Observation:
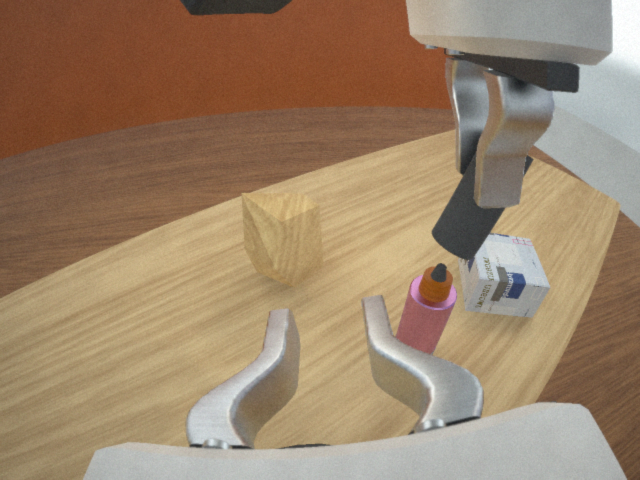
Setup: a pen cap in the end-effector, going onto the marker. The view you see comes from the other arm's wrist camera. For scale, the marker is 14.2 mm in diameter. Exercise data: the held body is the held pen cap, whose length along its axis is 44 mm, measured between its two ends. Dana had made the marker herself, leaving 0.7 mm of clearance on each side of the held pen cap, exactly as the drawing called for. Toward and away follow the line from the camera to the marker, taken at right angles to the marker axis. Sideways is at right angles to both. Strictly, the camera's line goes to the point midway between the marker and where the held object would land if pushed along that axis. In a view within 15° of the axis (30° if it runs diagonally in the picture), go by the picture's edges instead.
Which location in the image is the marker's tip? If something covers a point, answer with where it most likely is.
(441, 266)
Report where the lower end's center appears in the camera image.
(452, 244)
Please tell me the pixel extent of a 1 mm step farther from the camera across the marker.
1.5
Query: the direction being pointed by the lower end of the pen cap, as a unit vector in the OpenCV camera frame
[-0.36, 0.80, 0.48]
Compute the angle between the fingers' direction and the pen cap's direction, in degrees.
30°
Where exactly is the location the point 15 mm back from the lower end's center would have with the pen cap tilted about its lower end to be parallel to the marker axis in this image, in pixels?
(462, 211)
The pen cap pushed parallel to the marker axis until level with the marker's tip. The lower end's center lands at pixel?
(445, 266)
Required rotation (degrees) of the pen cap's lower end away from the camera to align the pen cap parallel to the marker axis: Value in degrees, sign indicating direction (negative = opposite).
16
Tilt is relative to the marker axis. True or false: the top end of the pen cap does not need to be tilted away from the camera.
True
